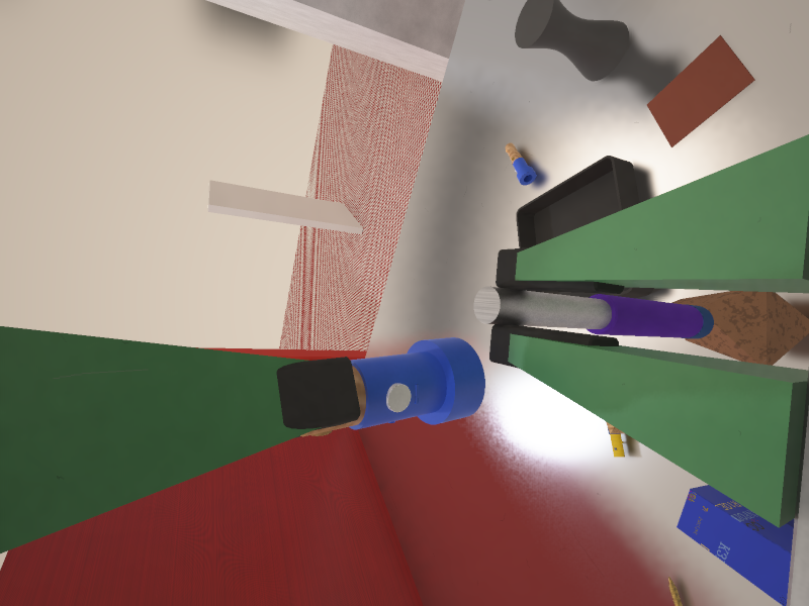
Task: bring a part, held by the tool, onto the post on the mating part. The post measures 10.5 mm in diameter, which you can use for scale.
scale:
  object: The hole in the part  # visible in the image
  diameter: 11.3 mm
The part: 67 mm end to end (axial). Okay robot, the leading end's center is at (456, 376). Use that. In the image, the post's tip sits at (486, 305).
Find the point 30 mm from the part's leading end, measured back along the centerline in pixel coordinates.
(360, 393)
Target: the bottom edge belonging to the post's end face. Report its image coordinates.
(486, 323)
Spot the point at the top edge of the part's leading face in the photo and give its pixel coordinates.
(454, 337)
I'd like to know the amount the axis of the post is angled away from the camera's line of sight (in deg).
47°
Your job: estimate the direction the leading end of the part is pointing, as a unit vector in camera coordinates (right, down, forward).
[0.81, -0.02, 0.58]
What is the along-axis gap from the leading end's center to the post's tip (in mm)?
7.1 mm
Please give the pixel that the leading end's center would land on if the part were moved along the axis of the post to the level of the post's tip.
(476, 376)
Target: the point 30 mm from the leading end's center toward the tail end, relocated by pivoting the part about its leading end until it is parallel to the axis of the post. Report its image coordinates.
(357, 380)
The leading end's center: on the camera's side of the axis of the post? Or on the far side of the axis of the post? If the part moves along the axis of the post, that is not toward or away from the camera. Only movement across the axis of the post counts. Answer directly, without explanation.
Far side
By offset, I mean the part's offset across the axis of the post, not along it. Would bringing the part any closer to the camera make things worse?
No
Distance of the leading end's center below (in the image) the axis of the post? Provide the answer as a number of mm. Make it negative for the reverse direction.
19.8
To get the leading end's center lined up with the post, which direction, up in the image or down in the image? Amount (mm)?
Up, 19.8 mm
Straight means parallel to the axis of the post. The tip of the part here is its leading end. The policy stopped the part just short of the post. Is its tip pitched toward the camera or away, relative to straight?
Its tip is pitched away from the camera.
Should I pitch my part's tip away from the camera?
No.
